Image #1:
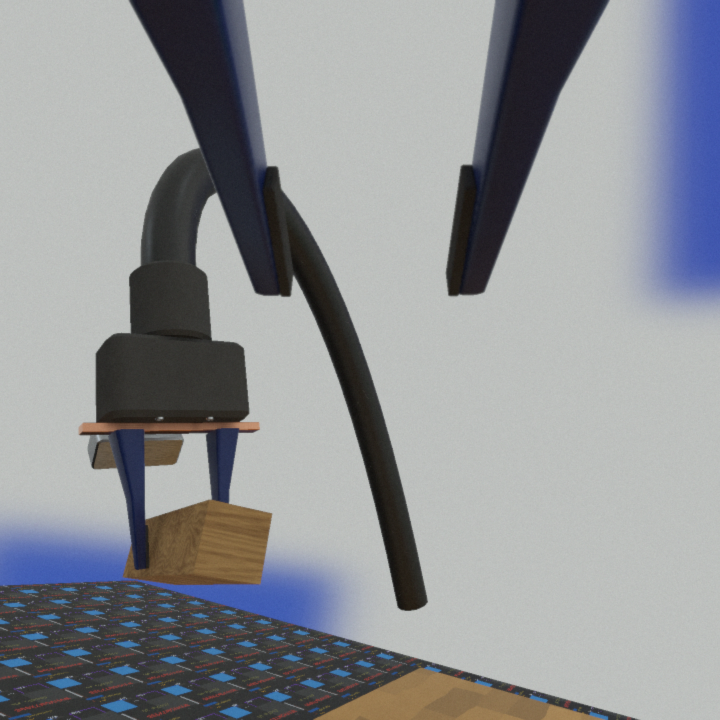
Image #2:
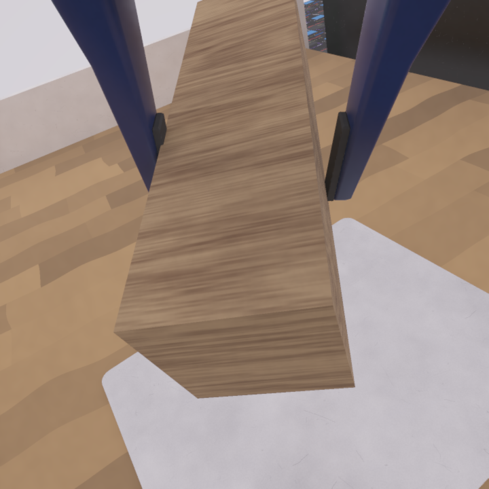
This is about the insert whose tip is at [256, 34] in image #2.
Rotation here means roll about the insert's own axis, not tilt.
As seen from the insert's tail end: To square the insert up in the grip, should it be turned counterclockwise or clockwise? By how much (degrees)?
clockwise, 17 degrees
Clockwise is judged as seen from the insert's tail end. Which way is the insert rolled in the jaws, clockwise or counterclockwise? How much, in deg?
counterclockwise, 17 degrees
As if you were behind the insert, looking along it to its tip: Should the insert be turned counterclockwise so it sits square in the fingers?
no
